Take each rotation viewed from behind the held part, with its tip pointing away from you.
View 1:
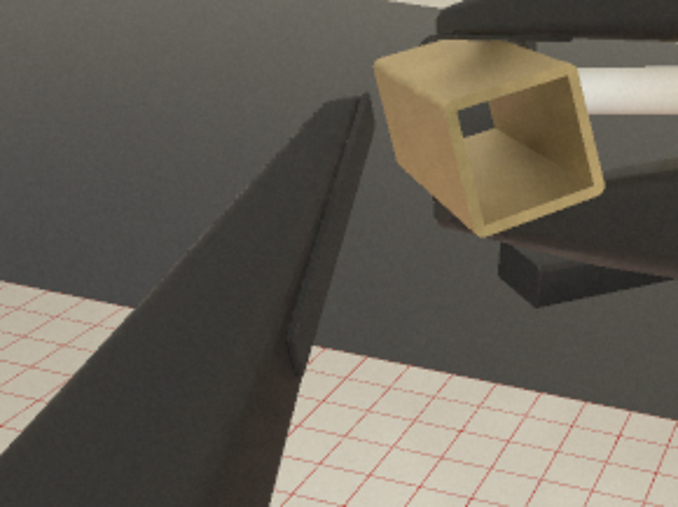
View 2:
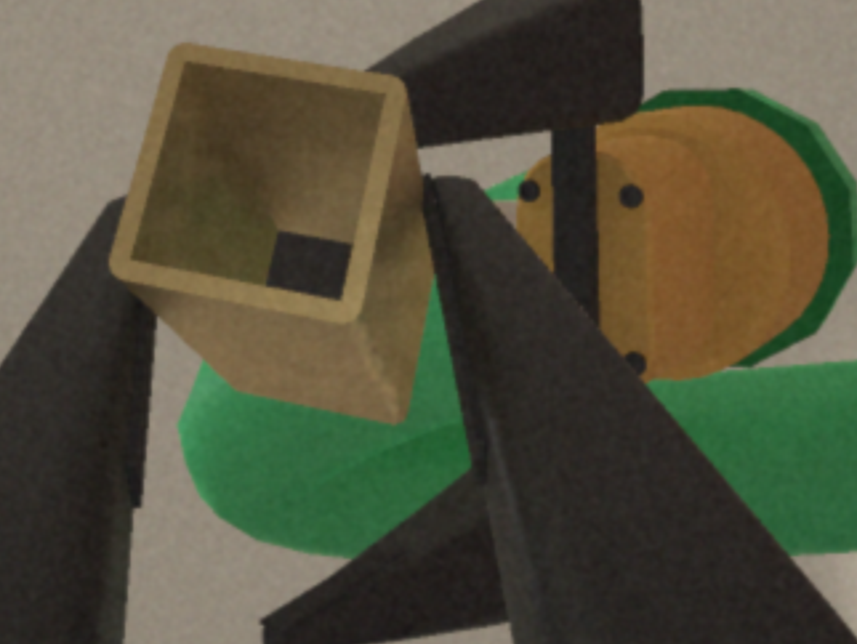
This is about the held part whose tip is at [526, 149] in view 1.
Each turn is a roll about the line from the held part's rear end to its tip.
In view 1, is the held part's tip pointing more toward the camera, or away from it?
toward
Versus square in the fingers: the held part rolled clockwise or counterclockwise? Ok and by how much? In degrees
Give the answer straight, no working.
clockwise, 16 degrees
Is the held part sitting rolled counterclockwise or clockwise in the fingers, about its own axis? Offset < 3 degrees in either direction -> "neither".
clockwise
